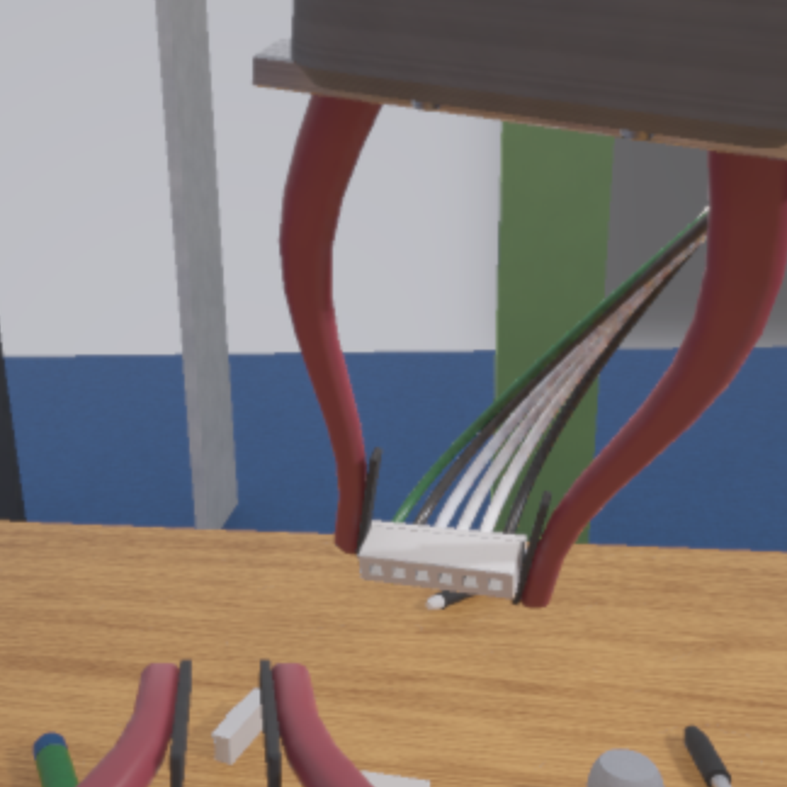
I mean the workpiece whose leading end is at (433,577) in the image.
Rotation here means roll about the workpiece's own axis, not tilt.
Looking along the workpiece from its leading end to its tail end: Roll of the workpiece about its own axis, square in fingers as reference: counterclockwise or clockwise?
Counterclockwise
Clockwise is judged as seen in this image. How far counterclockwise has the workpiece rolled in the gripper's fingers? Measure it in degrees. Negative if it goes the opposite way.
13
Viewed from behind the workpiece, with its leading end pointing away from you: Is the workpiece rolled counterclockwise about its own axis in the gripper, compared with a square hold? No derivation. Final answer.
No
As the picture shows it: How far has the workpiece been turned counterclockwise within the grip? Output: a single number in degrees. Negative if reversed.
13
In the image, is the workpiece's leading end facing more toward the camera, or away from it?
Toward
